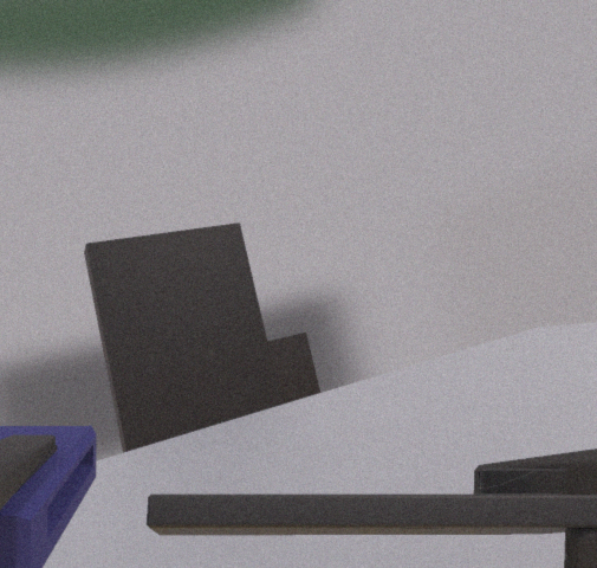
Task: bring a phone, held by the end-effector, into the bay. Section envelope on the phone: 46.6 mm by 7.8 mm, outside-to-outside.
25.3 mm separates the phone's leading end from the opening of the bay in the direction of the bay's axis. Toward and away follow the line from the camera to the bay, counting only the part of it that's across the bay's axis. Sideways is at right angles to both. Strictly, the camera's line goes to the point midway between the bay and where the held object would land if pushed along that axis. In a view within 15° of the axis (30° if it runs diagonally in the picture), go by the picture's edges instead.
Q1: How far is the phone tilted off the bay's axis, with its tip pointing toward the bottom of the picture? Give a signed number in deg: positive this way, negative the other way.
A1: -1
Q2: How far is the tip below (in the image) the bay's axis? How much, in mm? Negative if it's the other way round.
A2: 9.3
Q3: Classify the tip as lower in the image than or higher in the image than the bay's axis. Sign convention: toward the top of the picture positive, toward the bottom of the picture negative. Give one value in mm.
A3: -9.3
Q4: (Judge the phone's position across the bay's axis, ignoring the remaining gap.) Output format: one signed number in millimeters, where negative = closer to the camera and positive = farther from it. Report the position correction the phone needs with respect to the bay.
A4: 3.7
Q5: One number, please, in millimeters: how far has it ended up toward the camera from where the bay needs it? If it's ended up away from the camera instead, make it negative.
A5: +3.7 mm
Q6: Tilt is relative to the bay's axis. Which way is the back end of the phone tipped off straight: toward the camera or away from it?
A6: The back end is tipped away from the camera.
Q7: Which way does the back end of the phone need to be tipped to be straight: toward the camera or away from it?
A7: The back end needs to be tipped toward the camera.
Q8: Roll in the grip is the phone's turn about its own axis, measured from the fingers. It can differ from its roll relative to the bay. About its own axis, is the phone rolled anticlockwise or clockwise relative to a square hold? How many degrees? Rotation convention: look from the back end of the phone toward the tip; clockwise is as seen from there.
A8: Clockwise, 31 deg
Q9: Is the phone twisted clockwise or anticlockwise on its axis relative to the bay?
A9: Clockwise
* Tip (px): (153, 517)
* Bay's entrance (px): (74, 483)
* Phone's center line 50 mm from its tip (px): (321, 517)
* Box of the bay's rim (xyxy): [46, 443, 93, 540]
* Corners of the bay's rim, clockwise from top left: (93, 443), (93, 467), (46, 540), (46, 507)
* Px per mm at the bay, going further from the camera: 0.9
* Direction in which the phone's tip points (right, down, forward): [-1.00, -0.02, -0.05]
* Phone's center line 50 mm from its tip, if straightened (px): (322, 515)
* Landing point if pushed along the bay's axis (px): (66, 518)
